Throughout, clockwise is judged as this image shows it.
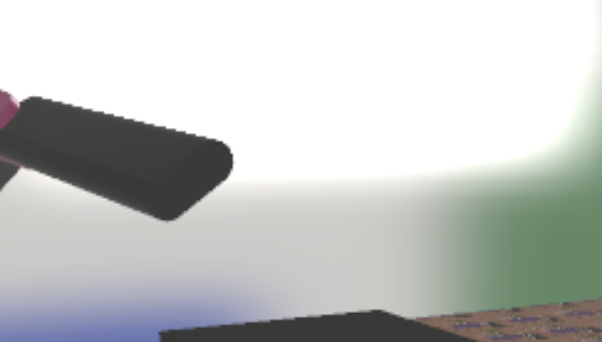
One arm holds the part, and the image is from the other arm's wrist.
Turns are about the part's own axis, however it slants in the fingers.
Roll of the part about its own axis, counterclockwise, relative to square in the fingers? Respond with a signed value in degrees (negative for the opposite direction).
-11
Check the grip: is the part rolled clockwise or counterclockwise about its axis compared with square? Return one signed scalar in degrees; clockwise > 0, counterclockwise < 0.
+11
